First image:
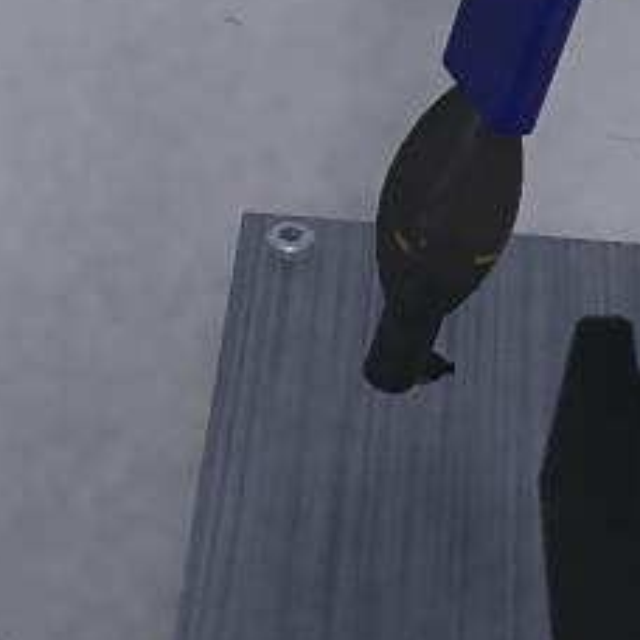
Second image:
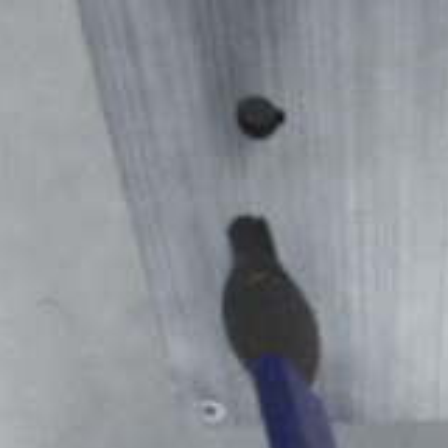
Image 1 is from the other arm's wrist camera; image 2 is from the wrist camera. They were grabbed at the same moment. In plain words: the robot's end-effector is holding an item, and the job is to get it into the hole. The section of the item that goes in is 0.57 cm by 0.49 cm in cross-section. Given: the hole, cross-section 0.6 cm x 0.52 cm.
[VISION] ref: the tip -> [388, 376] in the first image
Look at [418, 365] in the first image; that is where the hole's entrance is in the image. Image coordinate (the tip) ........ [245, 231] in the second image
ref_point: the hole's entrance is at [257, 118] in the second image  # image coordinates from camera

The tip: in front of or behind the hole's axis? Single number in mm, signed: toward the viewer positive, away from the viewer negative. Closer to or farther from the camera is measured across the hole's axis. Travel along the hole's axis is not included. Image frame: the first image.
10.6
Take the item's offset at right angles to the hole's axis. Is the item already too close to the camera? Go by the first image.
Yes
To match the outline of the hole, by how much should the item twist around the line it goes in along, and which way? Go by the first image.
Clockwise, 28.3°.
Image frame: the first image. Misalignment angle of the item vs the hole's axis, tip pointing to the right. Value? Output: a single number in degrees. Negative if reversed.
-10.7
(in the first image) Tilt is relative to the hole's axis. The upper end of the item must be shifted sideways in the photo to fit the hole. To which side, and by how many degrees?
Left, 10.7°
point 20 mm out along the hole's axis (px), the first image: [434, 201]
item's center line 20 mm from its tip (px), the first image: [447, 207]
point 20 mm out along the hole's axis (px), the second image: [253, 207]
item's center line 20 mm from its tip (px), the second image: [270, 323]
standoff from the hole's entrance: 7.6 mm
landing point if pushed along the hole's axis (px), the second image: [246, 199]
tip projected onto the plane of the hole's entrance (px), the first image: [383, 436]
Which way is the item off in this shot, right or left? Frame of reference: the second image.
It's off to the left.
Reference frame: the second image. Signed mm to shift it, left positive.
-0.9 mm
